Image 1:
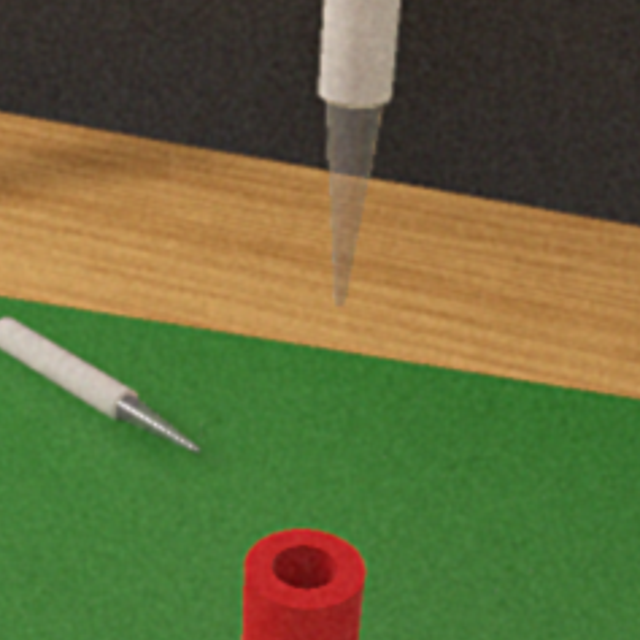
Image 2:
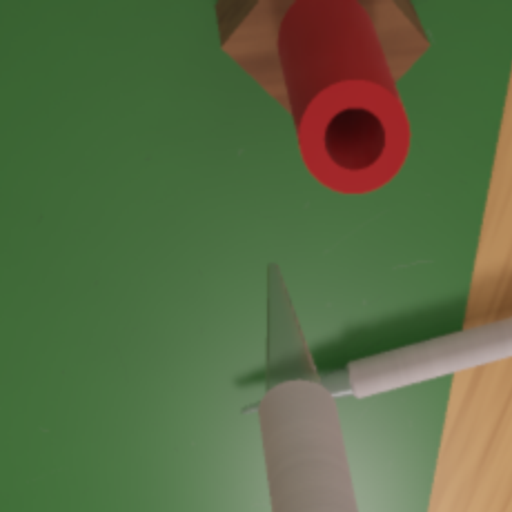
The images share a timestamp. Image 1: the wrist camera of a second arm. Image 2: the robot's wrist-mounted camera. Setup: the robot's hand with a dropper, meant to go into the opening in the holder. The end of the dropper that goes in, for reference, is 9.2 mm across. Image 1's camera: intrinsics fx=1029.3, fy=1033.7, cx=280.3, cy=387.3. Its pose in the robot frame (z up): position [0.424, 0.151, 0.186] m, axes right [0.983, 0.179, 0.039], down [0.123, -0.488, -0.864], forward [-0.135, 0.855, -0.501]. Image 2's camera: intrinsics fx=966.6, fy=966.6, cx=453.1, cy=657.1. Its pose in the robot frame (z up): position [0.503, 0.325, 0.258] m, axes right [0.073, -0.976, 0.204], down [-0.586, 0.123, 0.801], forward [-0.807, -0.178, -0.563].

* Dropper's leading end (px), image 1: [339, 304]
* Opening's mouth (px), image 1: [304, 566]
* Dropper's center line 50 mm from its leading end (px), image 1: [361, 10]
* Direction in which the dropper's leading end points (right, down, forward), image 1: [-0.04, 0.86, 0.50]
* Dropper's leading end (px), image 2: [273, 267]
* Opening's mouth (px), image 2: [355, 139]
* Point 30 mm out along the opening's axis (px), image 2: [379, 222]
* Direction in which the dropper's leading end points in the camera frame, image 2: [-0.20, -0.80, 0.56]
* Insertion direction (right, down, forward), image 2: [-0.20, -0.80, 0.56]
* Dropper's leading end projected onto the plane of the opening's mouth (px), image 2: [250, 138]
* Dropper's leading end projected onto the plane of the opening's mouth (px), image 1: [324, 502]
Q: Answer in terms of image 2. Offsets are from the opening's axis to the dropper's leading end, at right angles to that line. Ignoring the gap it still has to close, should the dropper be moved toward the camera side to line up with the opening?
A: No
